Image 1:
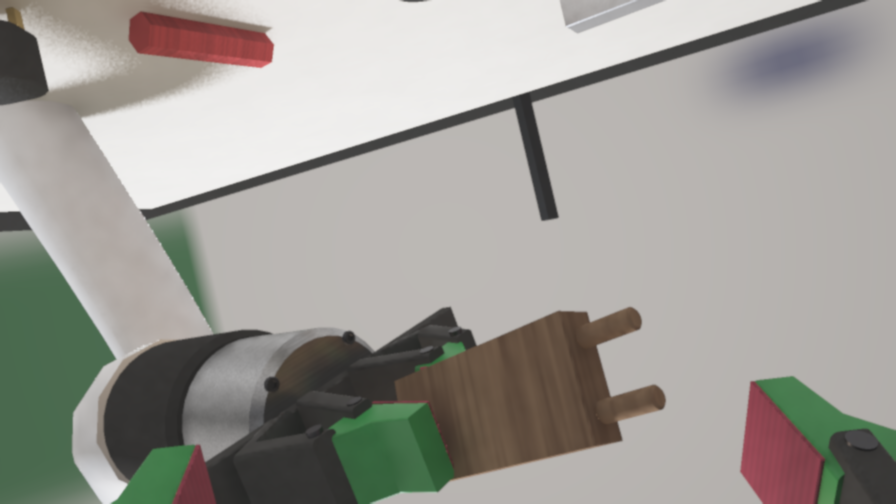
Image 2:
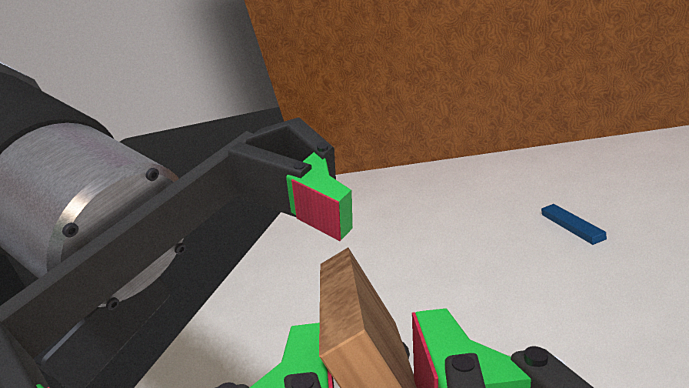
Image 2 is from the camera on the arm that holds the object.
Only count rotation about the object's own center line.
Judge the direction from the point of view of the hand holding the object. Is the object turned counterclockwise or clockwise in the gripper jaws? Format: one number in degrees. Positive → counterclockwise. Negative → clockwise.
+25.9
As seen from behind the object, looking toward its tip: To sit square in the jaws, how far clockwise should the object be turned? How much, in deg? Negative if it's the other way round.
+25.9
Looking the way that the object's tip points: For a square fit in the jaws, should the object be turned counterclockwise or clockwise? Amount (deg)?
Clockwise, 25.9 degrees
